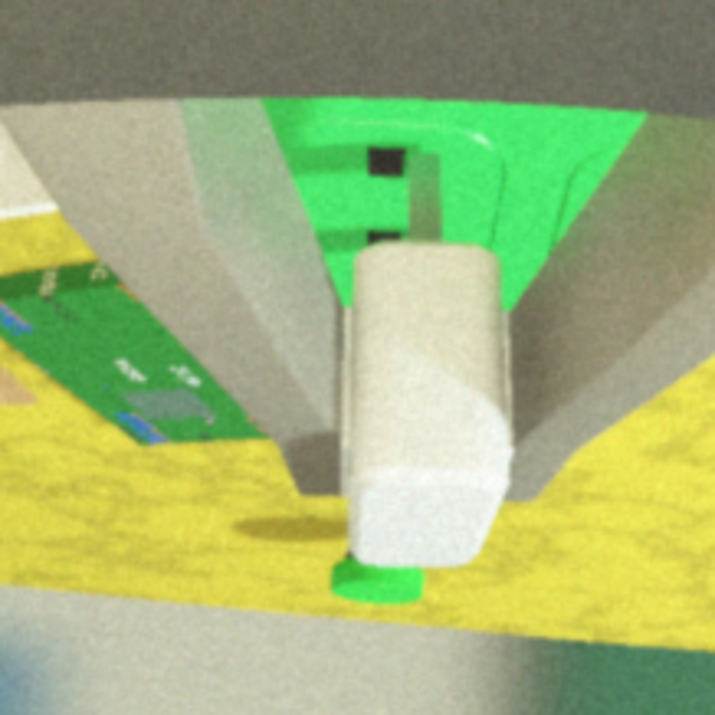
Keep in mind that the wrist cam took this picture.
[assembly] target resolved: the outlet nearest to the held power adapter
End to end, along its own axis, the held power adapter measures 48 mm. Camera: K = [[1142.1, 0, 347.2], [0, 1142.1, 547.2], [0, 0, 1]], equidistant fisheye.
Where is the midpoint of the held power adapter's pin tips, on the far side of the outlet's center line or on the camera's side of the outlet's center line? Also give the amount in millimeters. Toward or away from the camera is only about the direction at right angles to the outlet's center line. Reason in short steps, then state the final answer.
Leading end at (418, 205), outlet at (385, 205)
Gap along the axis ≈ 1.3 mm
Pushed straight in, it lands at (419, 198)
Its miss has a component of 9.5 px towards the camera
Scale that way ≈ 3.7 px/mm
Offset = 9.5 / 3.7 = 2.6 mm
So: camera's side, 2.6 mm
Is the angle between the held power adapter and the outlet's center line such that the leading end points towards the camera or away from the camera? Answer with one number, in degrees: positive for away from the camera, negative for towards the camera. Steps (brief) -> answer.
Leading end at (418, 205)
30 mm back along its center line: (420, 399)
If it were straight, that would be at (408, 398)
The difference has a component of 0.5 px away from the camera
At about 2.94 px/mm, that's 0.5 / 2.94 = 0.2 mm
Its rear end leans asin(0.2 / 30) = 0° that way
So: 0
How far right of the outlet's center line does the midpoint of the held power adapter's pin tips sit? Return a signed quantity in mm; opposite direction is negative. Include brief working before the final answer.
Leading end at (418, 205), outlet at (385, 205)
Gap along the axis ≈ 1.3 mm
Pushed straight in, it lands at (419, 198)
Its miss has a component of 33.6 px right
Scale that way ≈ 6.97 px/mm
Offset = 33.6 / 6.97 = 4.8 mm
So: 4.8
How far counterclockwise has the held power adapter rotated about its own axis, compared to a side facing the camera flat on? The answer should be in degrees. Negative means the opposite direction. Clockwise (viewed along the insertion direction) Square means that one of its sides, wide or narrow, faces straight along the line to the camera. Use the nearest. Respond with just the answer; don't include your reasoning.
-4
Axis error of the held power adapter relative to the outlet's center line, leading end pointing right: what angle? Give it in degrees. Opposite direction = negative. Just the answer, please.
-3
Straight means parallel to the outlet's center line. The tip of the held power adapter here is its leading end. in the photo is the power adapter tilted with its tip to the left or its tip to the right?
left
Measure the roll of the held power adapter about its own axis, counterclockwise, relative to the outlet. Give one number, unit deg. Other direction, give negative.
-1
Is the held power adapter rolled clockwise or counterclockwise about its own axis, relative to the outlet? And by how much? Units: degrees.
clockwise, 1°
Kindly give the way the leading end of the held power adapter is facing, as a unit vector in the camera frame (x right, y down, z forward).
[0.02, -0.97, 0.26]
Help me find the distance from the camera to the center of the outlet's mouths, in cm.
16.8 cm
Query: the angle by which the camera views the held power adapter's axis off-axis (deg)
58°
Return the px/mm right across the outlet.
6.9
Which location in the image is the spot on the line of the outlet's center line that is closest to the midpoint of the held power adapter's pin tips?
(384, 213)
